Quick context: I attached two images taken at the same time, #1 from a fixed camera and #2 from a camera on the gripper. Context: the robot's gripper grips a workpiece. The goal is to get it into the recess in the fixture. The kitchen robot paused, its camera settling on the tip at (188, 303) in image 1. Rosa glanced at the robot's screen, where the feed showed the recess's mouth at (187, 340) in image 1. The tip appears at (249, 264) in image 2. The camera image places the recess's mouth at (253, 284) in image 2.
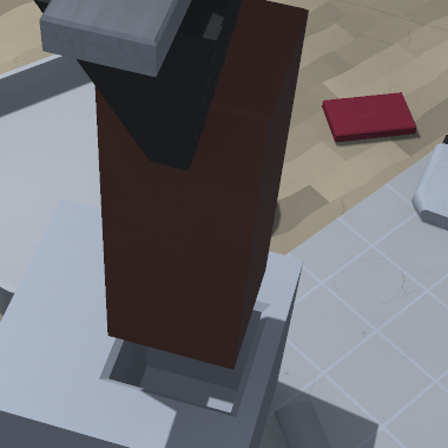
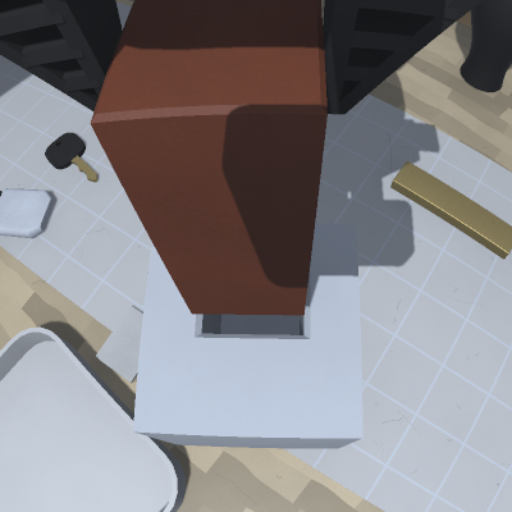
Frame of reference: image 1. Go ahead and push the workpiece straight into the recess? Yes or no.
Yes. It's lined up and straight, so guide it straight in.
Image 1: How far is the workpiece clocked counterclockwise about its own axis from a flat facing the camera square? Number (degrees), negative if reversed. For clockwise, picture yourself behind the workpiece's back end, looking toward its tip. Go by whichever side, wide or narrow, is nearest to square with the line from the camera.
-13
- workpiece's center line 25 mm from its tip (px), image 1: (192, 244)
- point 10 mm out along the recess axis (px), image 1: (188, 320)
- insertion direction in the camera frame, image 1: [-0.03, 0.57, 0.82]
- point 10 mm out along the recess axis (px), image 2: (252, 272)
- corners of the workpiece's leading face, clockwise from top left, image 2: (203, 220), (301, 220), (300, 313), (195, 312)
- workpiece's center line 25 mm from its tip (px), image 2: (243, 225)
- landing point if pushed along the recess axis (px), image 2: (253, 285)
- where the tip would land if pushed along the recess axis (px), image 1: (186, 339)
